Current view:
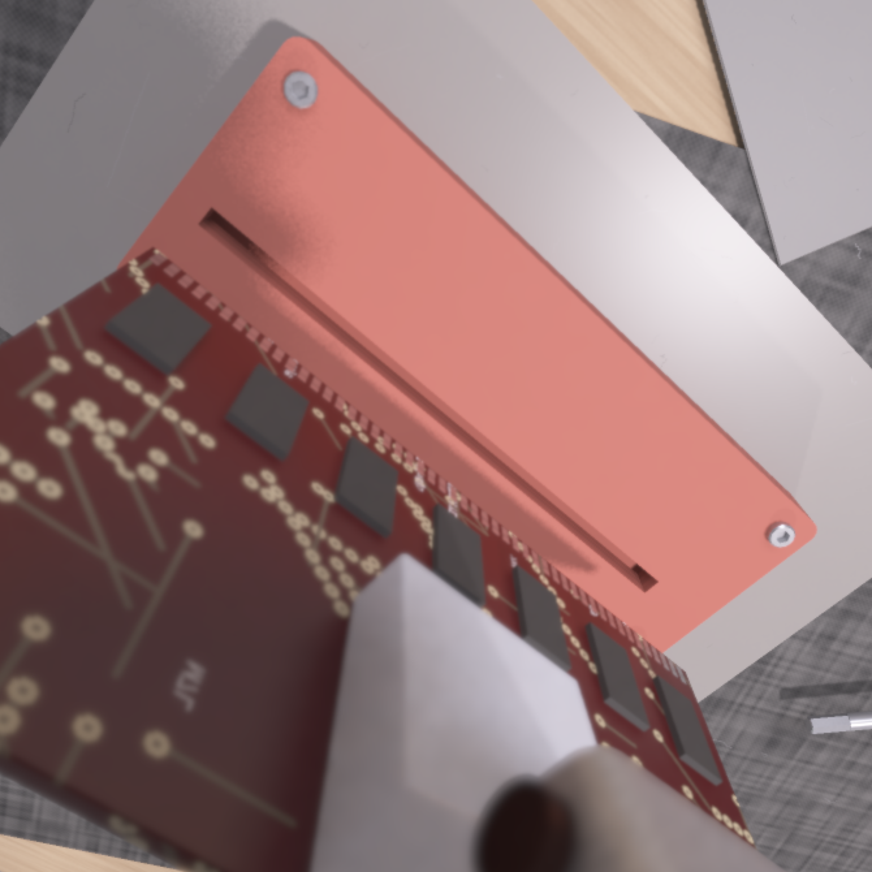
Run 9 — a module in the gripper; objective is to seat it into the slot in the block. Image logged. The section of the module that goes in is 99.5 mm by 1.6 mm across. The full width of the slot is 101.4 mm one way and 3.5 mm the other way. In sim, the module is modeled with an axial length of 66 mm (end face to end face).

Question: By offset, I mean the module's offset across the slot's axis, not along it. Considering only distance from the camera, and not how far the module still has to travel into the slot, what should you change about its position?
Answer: Move it farther from the camera

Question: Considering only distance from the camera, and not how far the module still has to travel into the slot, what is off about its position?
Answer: It is too close to the camera

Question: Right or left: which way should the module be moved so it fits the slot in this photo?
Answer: right

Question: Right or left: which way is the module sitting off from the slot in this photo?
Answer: left

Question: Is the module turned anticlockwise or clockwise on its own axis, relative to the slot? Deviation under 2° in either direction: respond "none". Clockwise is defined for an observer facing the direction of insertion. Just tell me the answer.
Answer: none

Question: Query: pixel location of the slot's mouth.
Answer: (452, 422)

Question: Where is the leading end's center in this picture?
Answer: (450, 490)

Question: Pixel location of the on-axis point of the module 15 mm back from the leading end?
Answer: (451, 551)

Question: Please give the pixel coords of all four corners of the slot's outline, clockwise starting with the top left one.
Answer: (216, 210), (655, 579), (641, 590), (202, 228)

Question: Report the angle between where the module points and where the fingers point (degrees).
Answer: 0.0

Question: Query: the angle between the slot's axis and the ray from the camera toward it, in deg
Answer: 25.0

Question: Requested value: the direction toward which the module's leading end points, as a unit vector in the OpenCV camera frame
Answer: [0.00, -0.42, 0.91]

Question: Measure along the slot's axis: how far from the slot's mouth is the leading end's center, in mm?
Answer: 24.0 mm

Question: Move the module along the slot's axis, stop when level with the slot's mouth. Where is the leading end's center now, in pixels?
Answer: (449, 418)
